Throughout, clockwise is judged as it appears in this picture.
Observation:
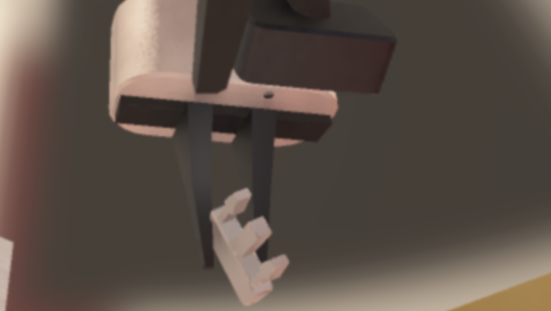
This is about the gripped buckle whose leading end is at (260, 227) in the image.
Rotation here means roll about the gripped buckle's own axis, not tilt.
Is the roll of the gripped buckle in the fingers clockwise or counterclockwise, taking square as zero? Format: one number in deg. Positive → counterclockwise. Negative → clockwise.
25
